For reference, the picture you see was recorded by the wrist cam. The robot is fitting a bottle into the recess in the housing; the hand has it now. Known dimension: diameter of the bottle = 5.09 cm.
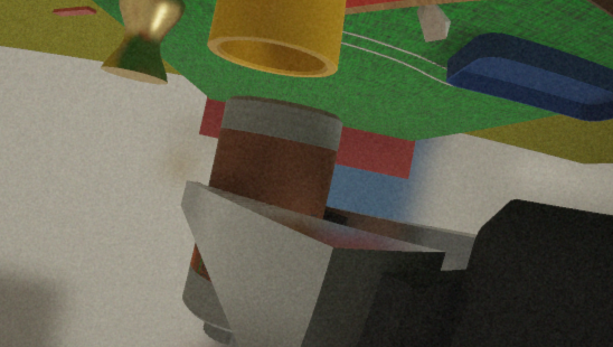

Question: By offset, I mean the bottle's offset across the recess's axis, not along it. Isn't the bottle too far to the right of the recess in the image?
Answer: Yes
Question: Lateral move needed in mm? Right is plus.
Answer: -10.2 mm
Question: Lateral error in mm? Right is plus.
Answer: 10.2 mm
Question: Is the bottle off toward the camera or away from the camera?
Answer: toward the camera
